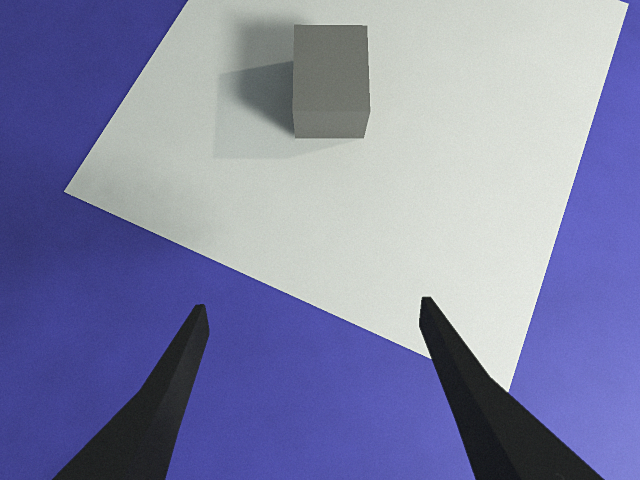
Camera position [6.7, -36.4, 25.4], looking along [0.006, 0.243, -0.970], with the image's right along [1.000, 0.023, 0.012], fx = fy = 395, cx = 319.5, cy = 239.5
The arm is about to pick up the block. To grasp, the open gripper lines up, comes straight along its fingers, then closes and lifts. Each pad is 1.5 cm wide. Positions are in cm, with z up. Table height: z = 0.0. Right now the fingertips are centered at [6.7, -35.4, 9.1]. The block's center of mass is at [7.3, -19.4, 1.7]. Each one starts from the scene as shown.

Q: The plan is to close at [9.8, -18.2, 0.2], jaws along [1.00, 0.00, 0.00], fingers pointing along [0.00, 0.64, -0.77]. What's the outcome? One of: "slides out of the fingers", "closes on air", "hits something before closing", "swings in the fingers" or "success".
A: hits something before closing

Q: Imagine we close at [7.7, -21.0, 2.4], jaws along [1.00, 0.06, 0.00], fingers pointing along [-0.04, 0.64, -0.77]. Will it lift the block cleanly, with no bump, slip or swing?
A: Yes

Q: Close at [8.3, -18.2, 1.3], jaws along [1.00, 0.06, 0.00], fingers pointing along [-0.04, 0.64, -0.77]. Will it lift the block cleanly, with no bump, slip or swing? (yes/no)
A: yes
